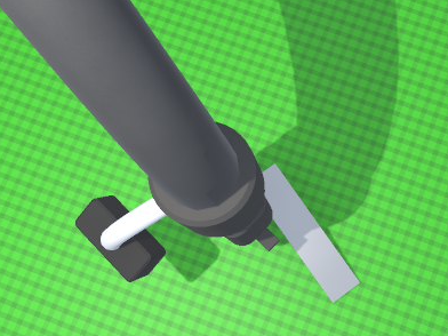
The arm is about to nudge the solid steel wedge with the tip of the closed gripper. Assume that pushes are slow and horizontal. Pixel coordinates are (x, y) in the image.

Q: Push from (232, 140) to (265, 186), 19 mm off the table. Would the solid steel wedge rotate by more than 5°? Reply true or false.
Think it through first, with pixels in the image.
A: In the image, it goes mostly down.
The center of mass is at (293, 218).
The push's line passes through the center of mass.
Pushing down, through the center of mass, slides it with almost no turn.
Answer: false
